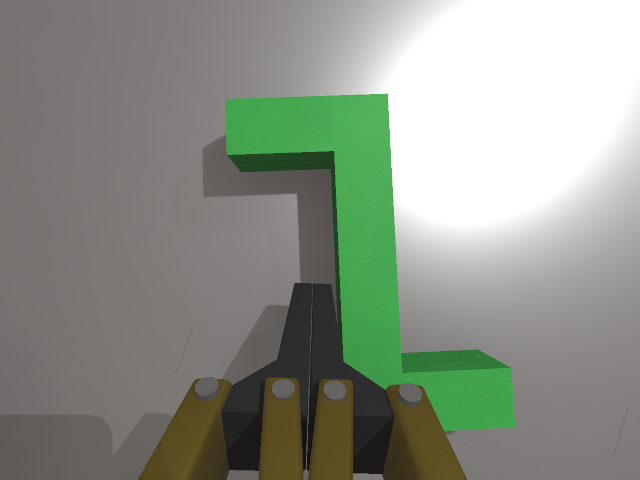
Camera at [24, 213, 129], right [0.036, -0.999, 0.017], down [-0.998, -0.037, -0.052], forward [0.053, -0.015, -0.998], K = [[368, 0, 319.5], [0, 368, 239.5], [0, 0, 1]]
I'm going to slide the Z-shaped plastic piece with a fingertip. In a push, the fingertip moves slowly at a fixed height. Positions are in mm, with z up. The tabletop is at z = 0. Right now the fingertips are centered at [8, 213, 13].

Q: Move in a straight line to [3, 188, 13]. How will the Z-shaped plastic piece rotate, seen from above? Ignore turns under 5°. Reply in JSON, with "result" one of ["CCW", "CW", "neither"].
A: {"result": "CCW"}
